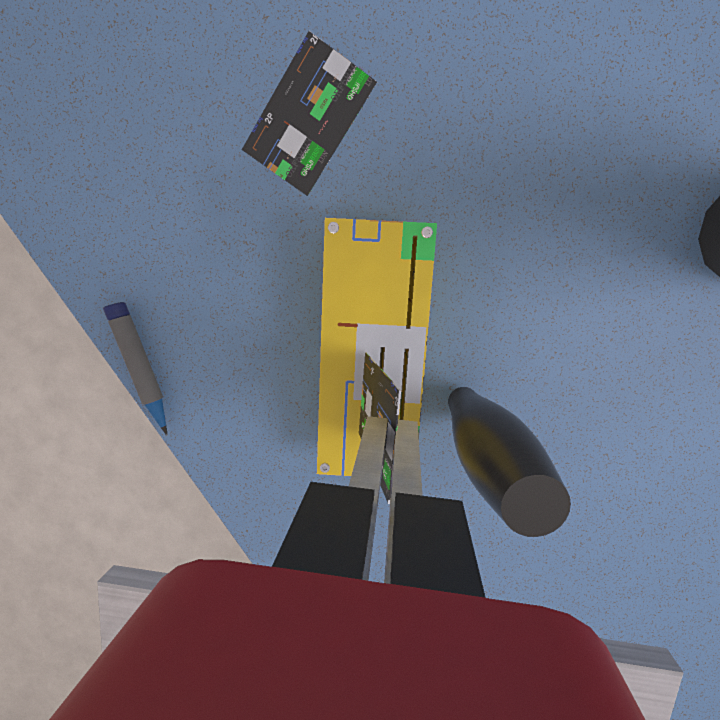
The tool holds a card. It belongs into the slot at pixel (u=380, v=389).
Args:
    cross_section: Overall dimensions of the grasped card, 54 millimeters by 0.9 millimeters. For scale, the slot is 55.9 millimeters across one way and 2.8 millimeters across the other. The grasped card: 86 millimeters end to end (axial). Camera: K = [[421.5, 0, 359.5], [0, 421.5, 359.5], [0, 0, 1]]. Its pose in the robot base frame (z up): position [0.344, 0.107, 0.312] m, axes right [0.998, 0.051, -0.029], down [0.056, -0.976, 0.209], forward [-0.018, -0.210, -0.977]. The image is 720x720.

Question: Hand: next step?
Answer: Tilt the card's rear end 10.9 deg left, pivoting on its leading end. Move the card 11.3 mm right and 2.4 mm closer to the camera. Then slide it straight in.

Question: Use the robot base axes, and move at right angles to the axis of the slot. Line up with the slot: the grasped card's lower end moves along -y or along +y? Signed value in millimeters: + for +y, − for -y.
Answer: 2.9

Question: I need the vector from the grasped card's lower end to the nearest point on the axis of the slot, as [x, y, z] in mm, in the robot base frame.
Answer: [11.2, 2.9, 0.0]

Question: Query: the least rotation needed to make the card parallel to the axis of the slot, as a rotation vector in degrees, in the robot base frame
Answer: [0, -11, 0]

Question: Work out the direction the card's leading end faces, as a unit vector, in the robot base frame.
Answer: [-0.19, -0.01, -0.98]
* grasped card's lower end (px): (362, 393)
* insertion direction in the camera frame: [0.03, -0.21, 0.98]
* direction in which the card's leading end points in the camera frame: [-0.16, -0.21, 0.96]
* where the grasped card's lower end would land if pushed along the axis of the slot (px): (362, 393)
